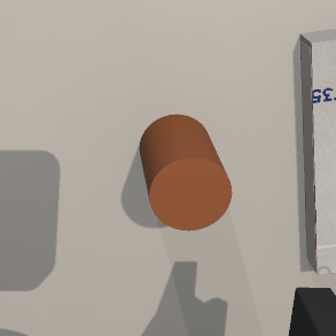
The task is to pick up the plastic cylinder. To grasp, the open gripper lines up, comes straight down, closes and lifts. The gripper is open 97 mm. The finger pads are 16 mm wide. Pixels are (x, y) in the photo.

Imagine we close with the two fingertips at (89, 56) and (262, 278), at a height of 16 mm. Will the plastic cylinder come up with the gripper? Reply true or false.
true
